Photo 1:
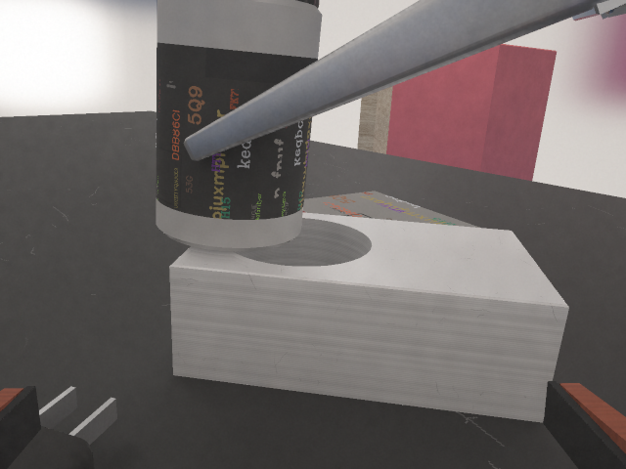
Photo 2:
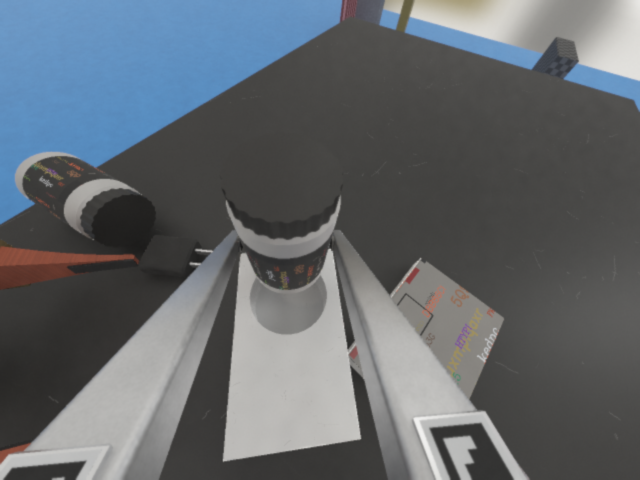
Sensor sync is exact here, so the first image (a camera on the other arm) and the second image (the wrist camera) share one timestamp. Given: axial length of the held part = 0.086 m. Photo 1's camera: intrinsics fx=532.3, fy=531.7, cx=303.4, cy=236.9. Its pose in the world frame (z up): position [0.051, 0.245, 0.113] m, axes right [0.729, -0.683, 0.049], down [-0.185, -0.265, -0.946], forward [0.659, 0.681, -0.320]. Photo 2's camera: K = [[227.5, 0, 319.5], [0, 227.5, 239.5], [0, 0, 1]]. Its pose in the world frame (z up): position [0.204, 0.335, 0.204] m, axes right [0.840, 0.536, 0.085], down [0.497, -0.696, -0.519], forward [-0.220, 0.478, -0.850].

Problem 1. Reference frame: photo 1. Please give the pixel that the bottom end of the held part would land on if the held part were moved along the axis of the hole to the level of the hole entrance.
(229, 231)
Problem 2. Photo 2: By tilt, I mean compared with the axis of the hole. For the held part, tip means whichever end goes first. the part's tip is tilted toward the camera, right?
no
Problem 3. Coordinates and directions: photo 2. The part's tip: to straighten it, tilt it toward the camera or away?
Toward, by 3°.
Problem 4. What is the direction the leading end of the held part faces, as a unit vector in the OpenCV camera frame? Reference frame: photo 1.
[-0.09, 0.94, 0.32]
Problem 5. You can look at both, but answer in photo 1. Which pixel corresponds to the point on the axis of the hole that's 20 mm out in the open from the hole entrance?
(300, 182)
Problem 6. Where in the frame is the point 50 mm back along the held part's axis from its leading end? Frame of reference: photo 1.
(237, 81)
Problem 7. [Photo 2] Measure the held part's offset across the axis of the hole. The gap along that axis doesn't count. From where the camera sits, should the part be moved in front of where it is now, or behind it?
in front
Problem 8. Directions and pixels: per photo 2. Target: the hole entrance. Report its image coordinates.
(289, 293)
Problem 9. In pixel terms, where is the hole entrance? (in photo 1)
(297, 238)
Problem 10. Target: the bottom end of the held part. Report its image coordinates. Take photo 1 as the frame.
(229, 228)
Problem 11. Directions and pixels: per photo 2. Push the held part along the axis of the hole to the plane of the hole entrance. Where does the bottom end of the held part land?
(288, 261)
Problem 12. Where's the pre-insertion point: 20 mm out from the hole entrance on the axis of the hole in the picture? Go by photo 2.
(287, 283)
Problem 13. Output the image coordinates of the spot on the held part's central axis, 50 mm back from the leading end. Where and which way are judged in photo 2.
(286, 222)
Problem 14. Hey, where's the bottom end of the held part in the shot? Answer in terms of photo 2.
(288, 260)
